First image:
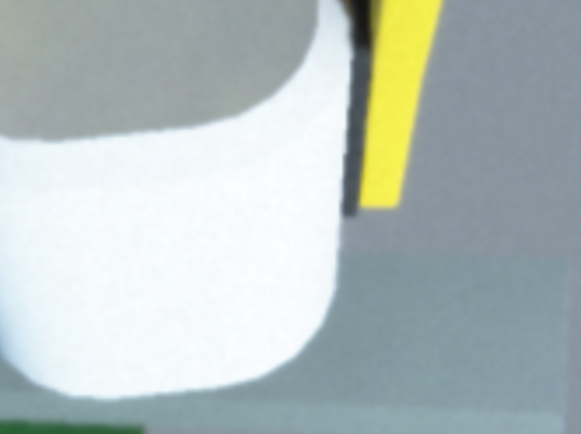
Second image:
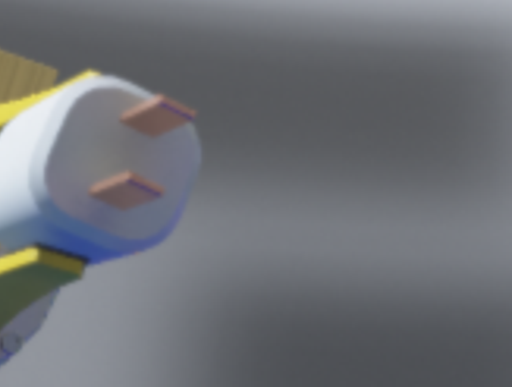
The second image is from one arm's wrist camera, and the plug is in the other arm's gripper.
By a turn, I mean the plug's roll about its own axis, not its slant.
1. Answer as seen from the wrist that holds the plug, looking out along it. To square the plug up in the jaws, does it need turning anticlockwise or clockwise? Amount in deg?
6° clockwise

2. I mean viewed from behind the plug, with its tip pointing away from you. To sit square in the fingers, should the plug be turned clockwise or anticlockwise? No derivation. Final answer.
clockwise

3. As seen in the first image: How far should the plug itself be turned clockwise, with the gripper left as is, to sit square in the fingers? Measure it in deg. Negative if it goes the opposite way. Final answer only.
6

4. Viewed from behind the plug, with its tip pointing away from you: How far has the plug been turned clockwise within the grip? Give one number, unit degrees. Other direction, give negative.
-6
